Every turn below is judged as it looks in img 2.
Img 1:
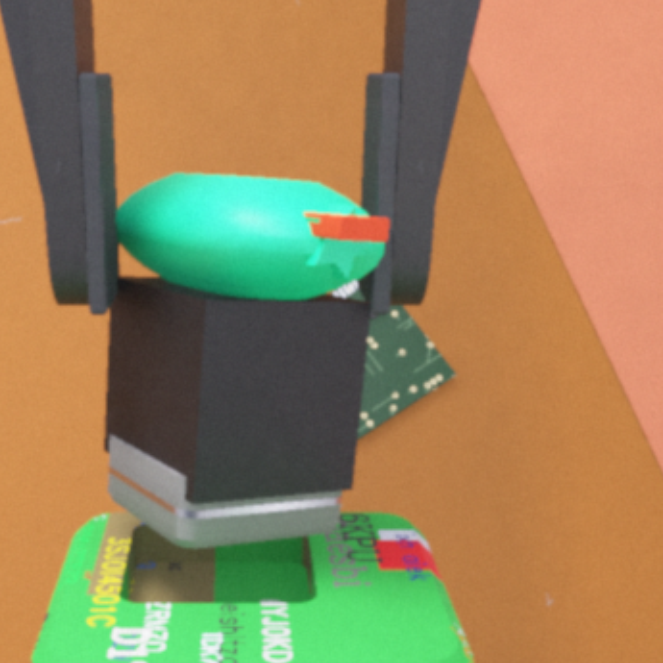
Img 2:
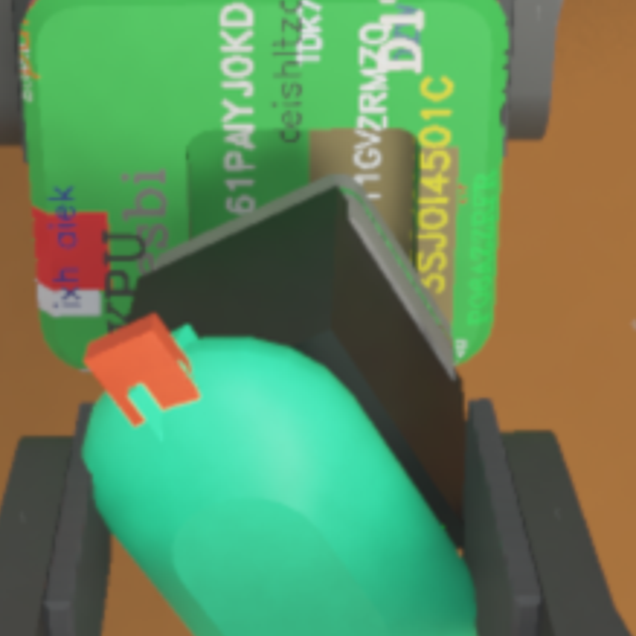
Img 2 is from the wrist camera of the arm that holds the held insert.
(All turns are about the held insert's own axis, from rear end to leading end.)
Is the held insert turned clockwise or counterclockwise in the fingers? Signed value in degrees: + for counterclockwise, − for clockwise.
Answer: 30
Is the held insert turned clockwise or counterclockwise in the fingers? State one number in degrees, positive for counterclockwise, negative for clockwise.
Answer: 30
